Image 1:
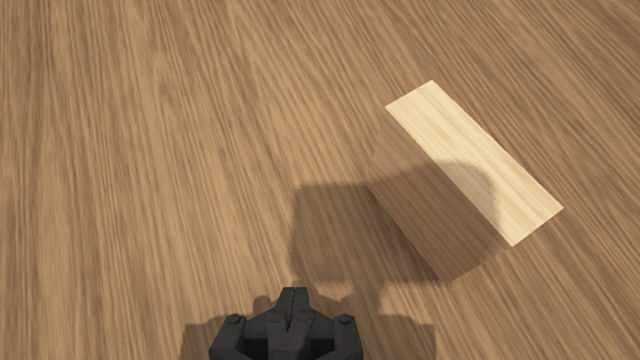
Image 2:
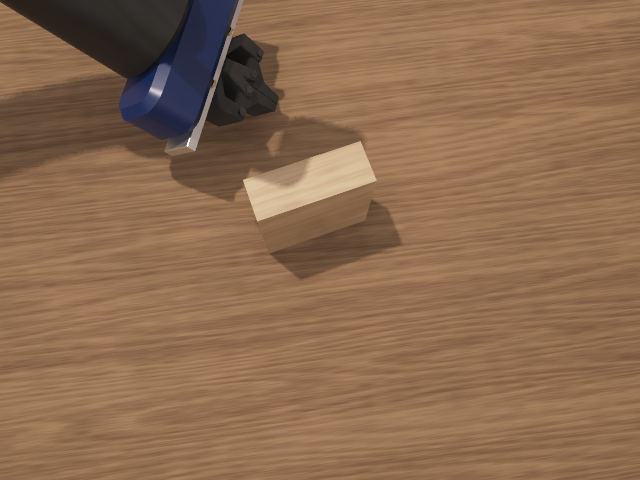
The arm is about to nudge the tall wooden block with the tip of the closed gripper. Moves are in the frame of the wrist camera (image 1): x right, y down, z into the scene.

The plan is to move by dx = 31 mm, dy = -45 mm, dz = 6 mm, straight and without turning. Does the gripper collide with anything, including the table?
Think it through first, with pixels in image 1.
Path of the gripper's tip: (295, 308) to (363, 205)
Height above the table: 13 mm to 26 mm
After 43 mm, the body of the gripper hits the tall wooden block at (506, 248).
Answer: Yes

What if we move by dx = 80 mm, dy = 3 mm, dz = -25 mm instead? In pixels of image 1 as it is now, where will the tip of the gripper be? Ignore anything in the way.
(507, 341)

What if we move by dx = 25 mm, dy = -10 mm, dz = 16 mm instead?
(349, 275)
